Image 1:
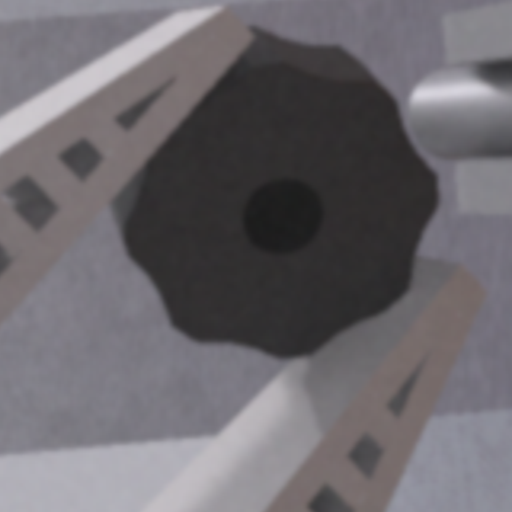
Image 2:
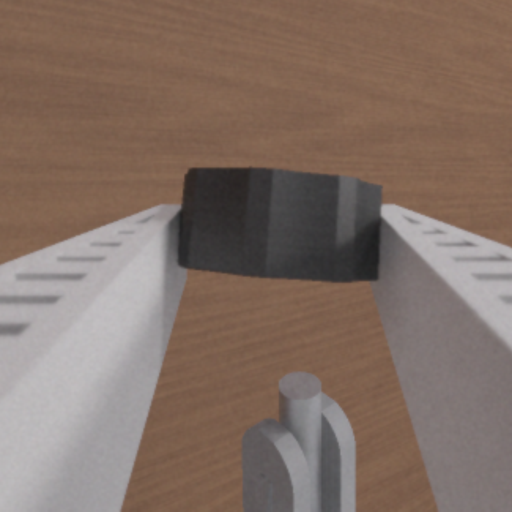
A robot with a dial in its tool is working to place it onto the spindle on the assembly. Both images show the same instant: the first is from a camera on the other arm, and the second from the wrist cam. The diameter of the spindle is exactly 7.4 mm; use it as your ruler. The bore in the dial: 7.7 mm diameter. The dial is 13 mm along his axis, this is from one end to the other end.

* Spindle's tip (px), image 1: (449, 114)
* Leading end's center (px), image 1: (282, 216)
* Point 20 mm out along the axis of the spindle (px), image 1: (335, 124)
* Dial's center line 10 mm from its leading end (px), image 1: (261, 181)
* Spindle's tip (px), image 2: (300, 385)
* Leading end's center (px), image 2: (275, 271)
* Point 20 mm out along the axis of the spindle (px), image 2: (299, 277)
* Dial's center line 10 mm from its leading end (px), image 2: (280, 203)
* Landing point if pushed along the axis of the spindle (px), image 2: (277, 419)
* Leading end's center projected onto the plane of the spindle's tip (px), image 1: (417, 219)

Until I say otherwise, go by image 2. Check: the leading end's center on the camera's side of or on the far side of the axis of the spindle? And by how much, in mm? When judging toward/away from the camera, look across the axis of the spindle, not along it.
Camera's side, 8.2 mm

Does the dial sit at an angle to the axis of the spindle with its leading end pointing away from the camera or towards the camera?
Towards

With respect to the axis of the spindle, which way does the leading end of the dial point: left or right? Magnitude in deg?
Left, 5 deg

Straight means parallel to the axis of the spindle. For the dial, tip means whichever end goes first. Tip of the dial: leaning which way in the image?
Left

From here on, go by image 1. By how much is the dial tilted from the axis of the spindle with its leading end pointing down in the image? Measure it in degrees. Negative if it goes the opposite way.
20
